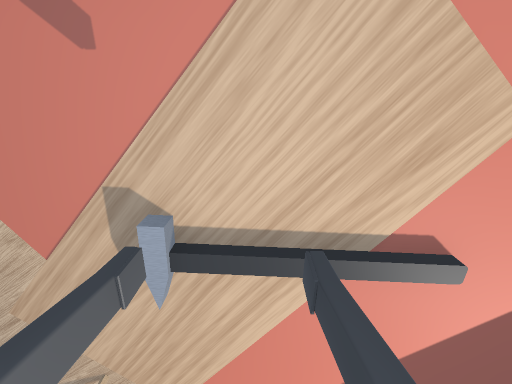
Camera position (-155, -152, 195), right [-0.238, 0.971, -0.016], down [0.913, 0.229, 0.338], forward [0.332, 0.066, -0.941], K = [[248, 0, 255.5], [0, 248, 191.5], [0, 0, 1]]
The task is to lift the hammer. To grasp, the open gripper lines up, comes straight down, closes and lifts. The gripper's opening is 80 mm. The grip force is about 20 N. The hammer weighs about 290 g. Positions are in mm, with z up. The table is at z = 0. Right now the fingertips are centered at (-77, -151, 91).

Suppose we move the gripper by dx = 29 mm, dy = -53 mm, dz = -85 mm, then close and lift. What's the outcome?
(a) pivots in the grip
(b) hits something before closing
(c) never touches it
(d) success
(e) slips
d

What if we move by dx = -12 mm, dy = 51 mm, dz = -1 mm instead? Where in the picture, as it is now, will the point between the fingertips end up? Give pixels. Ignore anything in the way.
(328, 265)

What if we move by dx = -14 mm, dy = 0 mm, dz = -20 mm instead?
(233, 222)

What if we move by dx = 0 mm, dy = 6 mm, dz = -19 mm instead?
(237, 245)

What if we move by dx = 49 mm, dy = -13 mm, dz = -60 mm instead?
(205, 264)
